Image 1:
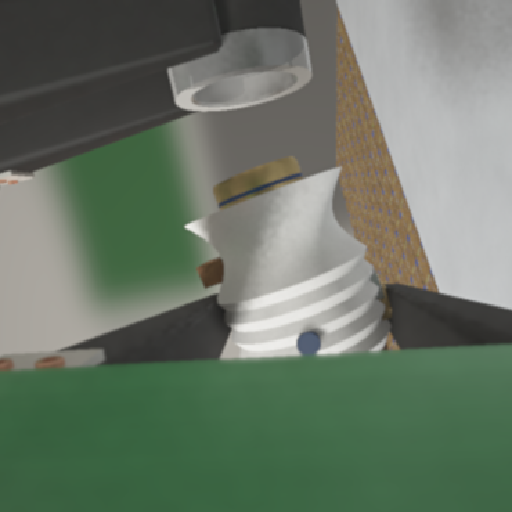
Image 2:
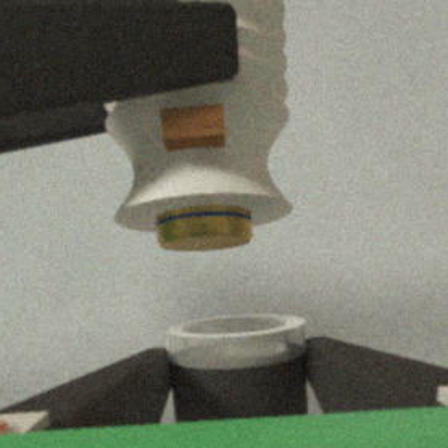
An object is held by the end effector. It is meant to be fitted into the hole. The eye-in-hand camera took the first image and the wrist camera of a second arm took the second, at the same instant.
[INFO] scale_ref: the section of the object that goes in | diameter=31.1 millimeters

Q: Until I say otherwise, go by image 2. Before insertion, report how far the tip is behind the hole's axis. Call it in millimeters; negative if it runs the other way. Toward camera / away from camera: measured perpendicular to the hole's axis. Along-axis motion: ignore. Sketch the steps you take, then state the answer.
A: Image 2: tip at [205, 244], hole at [235, 324]
Image 1: tip at [253, 172], hole at [244, 90]
Let g be the gap along the axis, d the offset away from image 2's camera, and s the offset to the right in image 2
s ≈ -8.0 mm
In image 2 it looks 26.6 mm out along the axis: 0.99 g + 0.15 d = 26.6
In image 1 it looks -2.5 mm across the axis (right is positive): 1.0 d + 0.09 s = -2.5
Solving: g = 27.1 mm, d = -1.8 mm
Answer: -1.8

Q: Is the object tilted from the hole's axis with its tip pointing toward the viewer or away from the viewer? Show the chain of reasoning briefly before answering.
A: If it were straight, the object would be seen about 90° from end-on
It's seen about 99° from end-on
Its rear end leans 99 - 90 = 9° away from the viewer, so its tip points toward the viewer
Answer: Toward

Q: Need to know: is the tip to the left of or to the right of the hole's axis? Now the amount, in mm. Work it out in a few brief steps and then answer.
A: Tip at [205, 244], hole at [235, 324]
Gap along the axis ≈ 27.2 mm
Pushed straight in, it lands at [211, 327]
Its miss has a component of 23.5 px to the left
Scale that way ≈ 2.92 px/mm
Offset = 23.5 / 2.92 = 8.0 mm
Answer: 8.0 mm left

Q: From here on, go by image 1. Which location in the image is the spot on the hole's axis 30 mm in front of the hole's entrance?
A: [262, 180]

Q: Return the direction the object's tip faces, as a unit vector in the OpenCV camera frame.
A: [-0.34, -0.90, -0.26]

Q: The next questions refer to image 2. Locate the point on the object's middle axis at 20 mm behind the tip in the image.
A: [201, 180]

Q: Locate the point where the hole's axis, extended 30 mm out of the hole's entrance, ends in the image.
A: [229, 233]

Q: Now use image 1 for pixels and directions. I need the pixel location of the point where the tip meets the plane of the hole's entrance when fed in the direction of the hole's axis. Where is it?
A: [235, 86]

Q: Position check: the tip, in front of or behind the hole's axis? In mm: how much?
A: 7.8 mm in front

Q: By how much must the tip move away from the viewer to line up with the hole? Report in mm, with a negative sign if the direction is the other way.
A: +7.8
